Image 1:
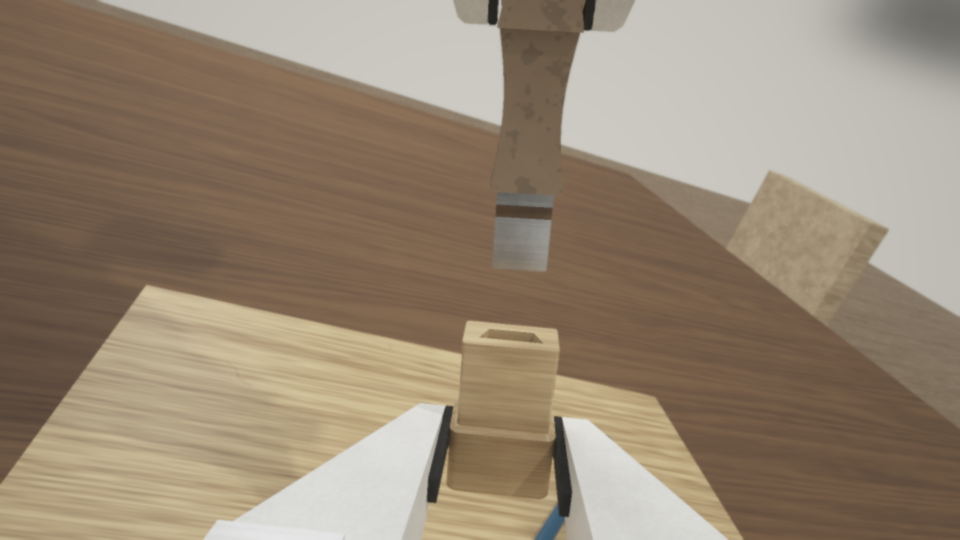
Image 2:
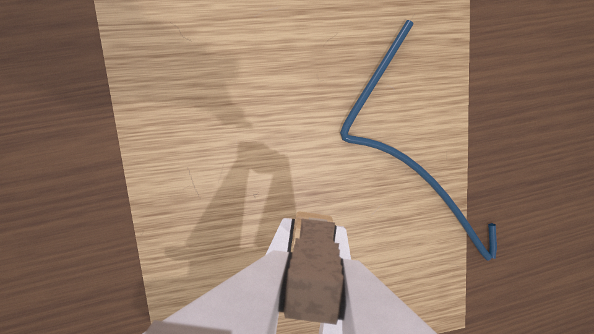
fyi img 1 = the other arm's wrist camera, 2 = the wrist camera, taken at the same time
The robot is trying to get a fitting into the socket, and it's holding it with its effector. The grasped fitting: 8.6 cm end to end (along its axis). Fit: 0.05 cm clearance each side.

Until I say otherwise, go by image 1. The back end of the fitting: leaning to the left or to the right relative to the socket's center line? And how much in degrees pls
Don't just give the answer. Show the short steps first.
Tip at (518, 267)
50 mm back along its center line: (537, 37)
If it were straight, that would be at (541, 38)
The difference has a component of 3.8 px to the left
At about 4.9 px/mm, that's 3.8 / 4.9 = 0.8 mm
Its back end leans asin(0.8 / 50) = 1° that way, so its tip points to the right
Answer: left, 1°

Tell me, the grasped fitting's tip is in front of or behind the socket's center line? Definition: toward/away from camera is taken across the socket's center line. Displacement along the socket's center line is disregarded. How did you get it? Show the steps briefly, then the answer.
Image 1: tip at (518, 267), socket at (511, 335)
Image 2: tip at (317, 221), socket at (312, 240)
Let g be the gap along the axis, d the offset away from image 1's camera, and s the offset to the right in image 1
s ≈ 0.2 mm
In image 1 it looks 15.9 mm out along the axis: 0.91 g + 0.42 d = 15.9
In image 2 it looks -9.7 mm out along the axis: 0.29 g - 0.95 d + 0.14 s = -9.7
Solving: g = 11.2 mm, d = 13.7 mm
Answer: behind

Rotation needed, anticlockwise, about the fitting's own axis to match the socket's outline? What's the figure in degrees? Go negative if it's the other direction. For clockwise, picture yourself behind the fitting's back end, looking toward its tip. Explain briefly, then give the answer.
Across its tip, its midline runs from (494, 265) to (543, 268)
Matched to the socket, that would run from (494, 265) to (543, 269)
So it's rolled about 2° anticlockwise
Answer: -2

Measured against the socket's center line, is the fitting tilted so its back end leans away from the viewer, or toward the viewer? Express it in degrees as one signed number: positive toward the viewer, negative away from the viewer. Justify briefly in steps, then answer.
If it were straight, the fitting would be seen about 71° from end-on
It's seen about 69° from end-on
Its back end leans 71 - 69 = 2° toward the viewer, so its tip points away from the viewer
Answer: 2
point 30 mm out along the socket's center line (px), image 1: (524, 200)
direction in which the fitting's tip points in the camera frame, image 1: [-0.05, 0.93, 0.36]
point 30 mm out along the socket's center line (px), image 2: (312, 259)
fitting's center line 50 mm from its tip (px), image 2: (315, 257)
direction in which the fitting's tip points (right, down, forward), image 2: [0.07, -0.13, 0.99]
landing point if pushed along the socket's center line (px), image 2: (317, 216)
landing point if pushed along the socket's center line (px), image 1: (514, 311)
